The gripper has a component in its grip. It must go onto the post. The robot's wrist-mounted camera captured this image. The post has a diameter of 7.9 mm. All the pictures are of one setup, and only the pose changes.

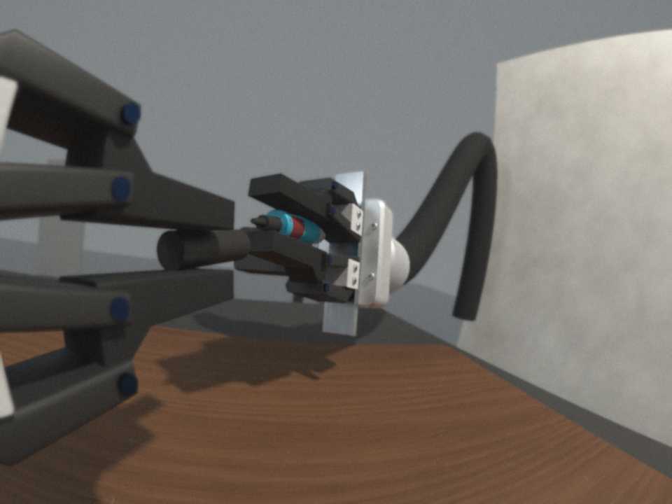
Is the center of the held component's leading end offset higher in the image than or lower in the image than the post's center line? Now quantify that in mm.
Lower, 10.0 mm
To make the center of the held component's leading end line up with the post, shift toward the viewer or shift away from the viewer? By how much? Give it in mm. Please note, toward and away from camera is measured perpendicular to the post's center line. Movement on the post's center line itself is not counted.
Away, 1.4 mm
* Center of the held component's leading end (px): (237, 244)
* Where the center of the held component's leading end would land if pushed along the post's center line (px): (252, 245)
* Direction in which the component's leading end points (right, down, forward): [0.26, -0.07, 0.96]

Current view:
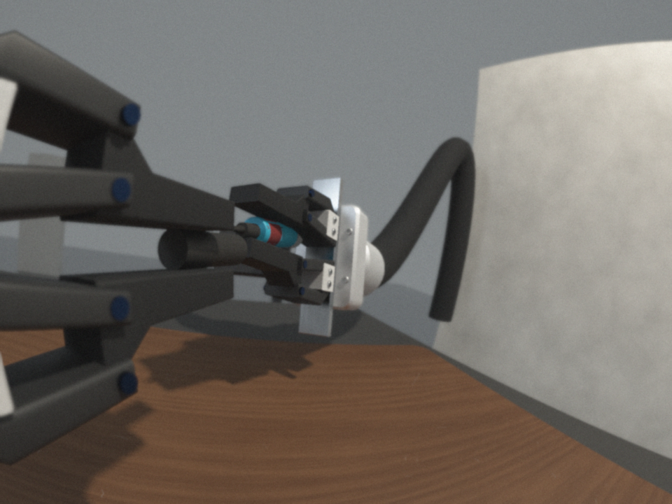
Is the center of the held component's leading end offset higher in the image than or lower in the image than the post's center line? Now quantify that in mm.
Lower, 8.6 mm
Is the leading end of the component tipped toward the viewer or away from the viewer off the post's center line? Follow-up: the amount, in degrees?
0°
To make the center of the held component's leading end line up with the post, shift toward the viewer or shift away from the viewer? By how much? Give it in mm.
Away, 10.5 mm
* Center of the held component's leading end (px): (234, 249)
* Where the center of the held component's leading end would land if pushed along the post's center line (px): (252, 250)
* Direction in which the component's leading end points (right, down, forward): [0.20, 0.00, 0.98]

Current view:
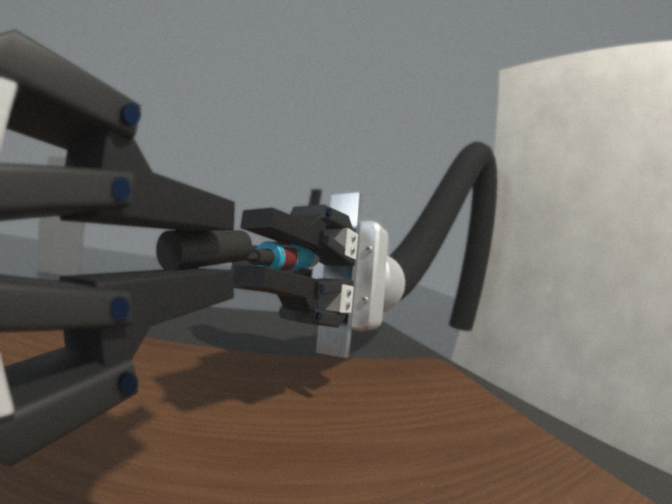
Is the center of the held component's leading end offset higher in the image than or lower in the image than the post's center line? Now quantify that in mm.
Higher, 4.7 mm
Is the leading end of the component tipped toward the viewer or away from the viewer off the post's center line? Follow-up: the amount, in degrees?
Toward, 3°
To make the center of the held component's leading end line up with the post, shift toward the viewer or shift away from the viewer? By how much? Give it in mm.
Away, 4.7 mm
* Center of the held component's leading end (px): (239, 245)
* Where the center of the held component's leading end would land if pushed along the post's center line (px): (254, 246)
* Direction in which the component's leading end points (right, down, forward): [0.30, -0.06, 0.95]
